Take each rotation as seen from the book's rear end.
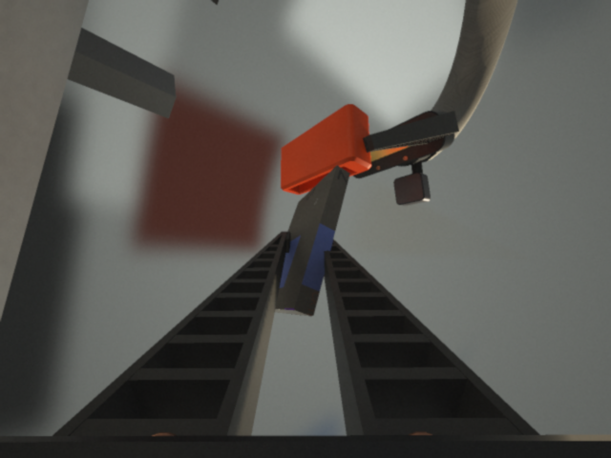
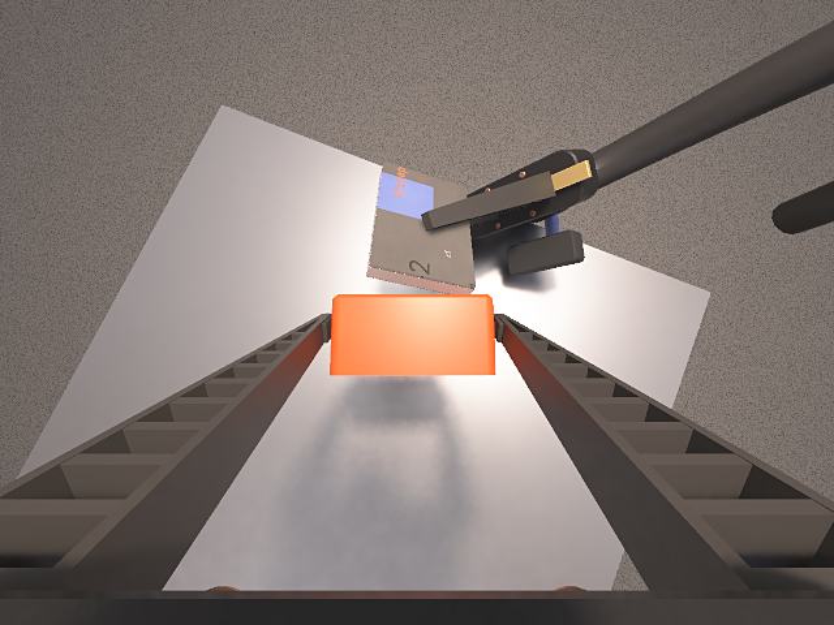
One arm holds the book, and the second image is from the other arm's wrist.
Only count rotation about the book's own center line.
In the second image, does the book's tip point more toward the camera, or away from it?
toward
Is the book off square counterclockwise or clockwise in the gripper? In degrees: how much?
clockwise, 27.3 degrees
